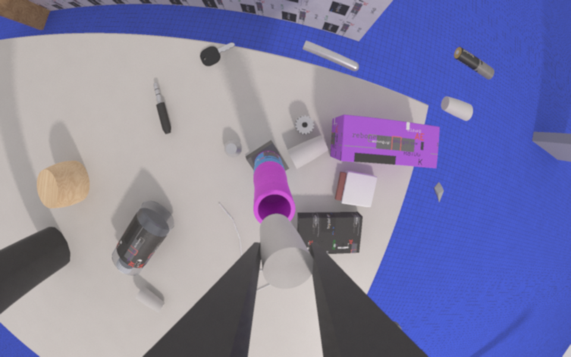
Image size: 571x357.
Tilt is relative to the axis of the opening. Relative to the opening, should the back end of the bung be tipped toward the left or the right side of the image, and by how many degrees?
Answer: Toward the left side, 5 degrees
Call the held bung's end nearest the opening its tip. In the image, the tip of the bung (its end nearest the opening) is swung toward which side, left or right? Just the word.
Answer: left
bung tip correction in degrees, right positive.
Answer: 5
